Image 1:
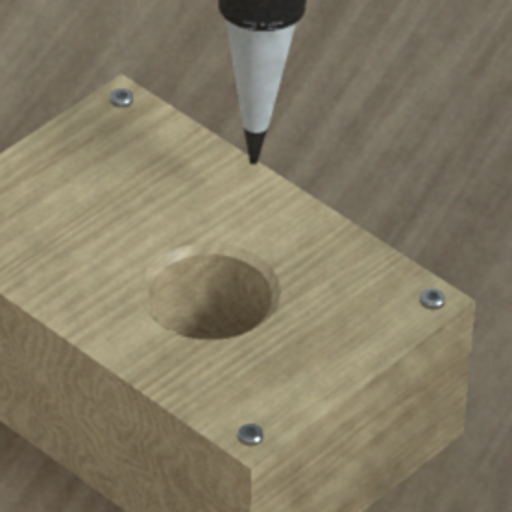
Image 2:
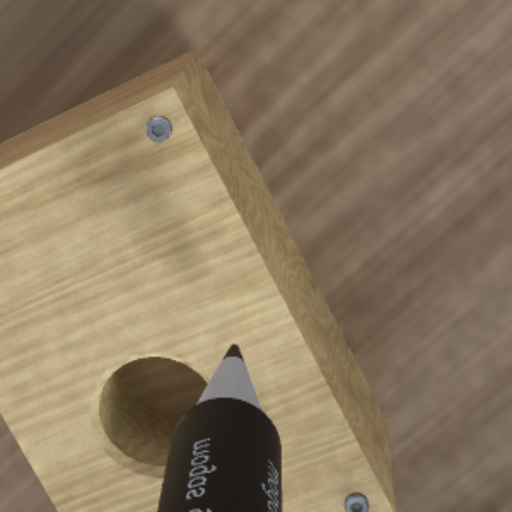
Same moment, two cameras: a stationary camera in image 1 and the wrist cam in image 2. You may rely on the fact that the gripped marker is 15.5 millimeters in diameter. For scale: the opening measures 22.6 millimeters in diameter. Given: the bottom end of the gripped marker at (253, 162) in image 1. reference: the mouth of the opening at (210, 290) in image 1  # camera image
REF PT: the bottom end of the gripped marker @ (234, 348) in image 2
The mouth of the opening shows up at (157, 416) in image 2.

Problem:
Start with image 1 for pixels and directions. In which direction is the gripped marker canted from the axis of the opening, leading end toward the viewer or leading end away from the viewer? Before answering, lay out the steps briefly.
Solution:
Leading end at (253, 162)
30 mm back along its center line: (260, 27)
If it were straight, that would be at (256, 34)
The difference has a component of 7.0 px away from the viewer
At about 3.64 px/mm, that's 7.0 / 3.64 = 1.9 mm
Its back end leans asin(1.9 / 30) = 4° that way, so its leading end points toward the viewer
=> Toward
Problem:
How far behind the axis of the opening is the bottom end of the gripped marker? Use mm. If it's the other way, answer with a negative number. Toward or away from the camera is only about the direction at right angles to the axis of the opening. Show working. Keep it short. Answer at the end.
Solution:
Image 1: leading end at (253, 162), opening at (210, 290)
Image 2: leading end at (234, 348), opening at (157, 416)
Let g be the gap along the axis, d the offset away from image 1's camera, and s the offset to the right in image 1
s ≈ 7.6 mm
In image 1 it looks 23.5 mm out along the axis: 0.72 g + 0.69 d - 0.01 s = 23.5
In image 2 it looks -14.4 mm out along the axis: 0.51 g - 0.86 d + 0.07 s = -14.4
Solving: g = 10.3 mm, d = 23.5 mm
=> 23.5
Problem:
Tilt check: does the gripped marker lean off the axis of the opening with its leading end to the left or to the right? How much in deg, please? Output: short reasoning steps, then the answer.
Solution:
Leading end at (253, 162)
30 mm back along its center line: (260, 27)
If it were straight, that would be at (256, 34)
The difference has a component of 4.4 px to the right
At about 5.66 px/mm, that's 4.4 / 5.66 = 0.8 mm
Its back end leans asin(0.8 / 30) = 2° that way, so its leading end points to the left
=> 2° left
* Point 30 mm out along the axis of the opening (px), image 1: (211, 165)
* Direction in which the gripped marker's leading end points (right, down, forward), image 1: [-0.02, 0.69, 0.72]
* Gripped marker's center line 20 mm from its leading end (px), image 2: (229, 401)
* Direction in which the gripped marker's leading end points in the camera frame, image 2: [0.07, -0.19, 0.98]
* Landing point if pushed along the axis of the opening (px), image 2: (239, 322)
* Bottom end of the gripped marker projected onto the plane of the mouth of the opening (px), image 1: (252, 203)
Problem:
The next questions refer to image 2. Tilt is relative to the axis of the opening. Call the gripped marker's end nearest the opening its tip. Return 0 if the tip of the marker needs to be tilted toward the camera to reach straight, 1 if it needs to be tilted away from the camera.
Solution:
0
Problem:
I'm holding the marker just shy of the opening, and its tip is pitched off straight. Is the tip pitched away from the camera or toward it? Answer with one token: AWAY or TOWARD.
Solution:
AWAY
